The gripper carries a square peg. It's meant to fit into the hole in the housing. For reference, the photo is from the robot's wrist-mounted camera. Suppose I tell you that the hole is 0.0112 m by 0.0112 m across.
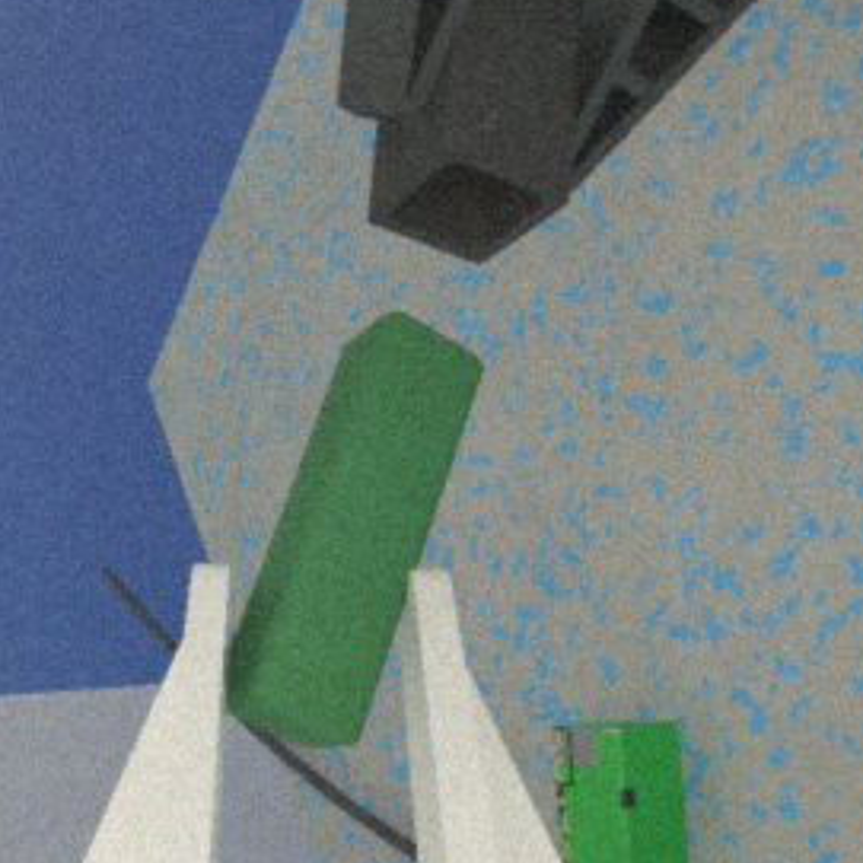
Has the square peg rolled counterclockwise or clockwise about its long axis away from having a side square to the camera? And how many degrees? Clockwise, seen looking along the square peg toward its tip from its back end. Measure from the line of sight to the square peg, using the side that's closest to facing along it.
clockwise, 21 degrees
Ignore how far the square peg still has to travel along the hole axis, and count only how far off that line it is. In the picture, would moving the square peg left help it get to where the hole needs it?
No
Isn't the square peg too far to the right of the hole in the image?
No
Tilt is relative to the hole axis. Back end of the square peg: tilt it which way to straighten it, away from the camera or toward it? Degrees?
Away from the camera, 6°
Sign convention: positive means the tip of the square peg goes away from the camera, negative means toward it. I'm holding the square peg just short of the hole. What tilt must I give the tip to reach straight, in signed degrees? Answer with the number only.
-6
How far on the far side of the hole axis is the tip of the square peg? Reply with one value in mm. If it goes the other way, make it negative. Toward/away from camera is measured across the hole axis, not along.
-1.8
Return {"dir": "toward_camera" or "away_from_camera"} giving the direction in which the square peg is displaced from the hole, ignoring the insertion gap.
{"dir": "toward_camera"}
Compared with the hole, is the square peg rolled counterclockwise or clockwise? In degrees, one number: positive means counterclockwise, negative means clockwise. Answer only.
+3
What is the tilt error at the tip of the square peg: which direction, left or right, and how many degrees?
Right, 13°
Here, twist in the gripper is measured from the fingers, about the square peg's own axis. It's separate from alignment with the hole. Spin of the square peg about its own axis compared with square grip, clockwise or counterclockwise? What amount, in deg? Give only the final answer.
clockwise, 24 degrees
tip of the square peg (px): (413, 353)
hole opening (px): (465, 211)
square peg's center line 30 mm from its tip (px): (306, 654)
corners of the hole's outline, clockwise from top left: (383, 219), (450, 160), (551, 202), (477, 255)
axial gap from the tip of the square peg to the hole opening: 15.5 mm
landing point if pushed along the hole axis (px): (428, 199)
